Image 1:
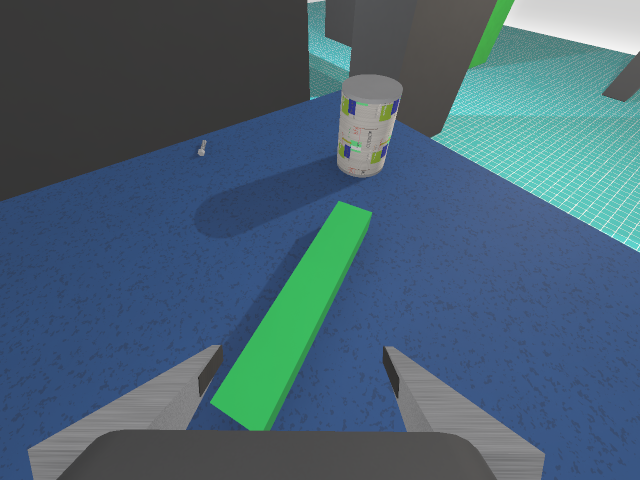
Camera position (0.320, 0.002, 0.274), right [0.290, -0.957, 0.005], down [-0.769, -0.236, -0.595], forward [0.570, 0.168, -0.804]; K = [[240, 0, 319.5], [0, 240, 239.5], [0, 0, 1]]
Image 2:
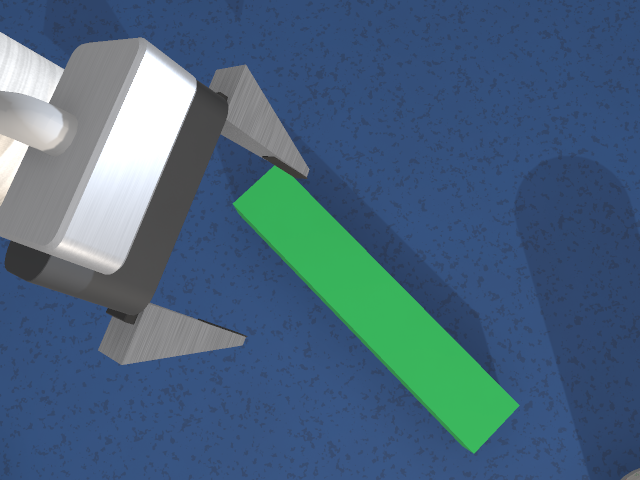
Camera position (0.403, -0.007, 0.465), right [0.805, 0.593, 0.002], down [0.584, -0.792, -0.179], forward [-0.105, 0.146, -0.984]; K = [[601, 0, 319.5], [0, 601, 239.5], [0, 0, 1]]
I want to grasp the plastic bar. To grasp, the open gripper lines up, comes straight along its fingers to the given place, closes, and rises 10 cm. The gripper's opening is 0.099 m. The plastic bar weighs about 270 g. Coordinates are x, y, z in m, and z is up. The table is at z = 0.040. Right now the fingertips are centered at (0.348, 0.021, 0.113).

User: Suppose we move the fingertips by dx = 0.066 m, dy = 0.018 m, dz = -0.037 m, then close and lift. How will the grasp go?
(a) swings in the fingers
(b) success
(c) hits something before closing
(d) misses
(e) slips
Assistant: e

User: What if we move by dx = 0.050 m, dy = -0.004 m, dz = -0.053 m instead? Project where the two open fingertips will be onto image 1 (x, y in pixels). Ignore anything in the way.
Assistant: (274, 310) and (382, 311)

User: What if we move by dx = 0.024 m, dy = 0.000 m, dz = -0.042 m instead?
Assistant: (255, 332) and (375, 333)

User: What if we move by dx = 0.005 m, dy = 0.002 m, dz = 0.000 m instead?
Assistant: (223, 343) and (380, 345)

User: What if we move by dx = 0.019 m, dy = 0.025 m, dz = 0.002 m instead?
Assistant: (204, 310) and (350, 312)
